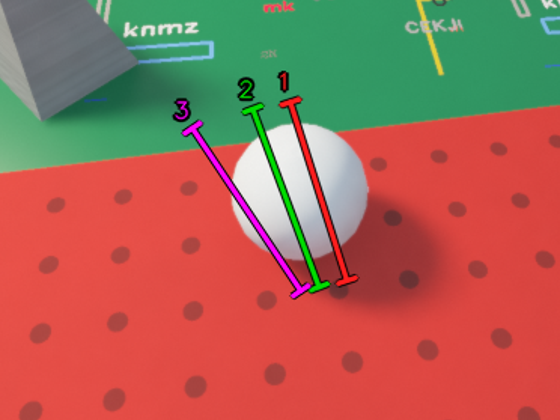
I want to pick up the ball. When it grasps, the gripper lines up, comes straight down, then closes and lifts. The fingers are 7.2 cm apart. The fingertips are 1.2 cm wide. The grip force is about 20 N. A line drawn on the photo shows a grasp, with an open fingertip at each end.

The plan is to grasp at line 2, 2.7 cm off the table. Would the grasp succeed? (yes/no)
yes
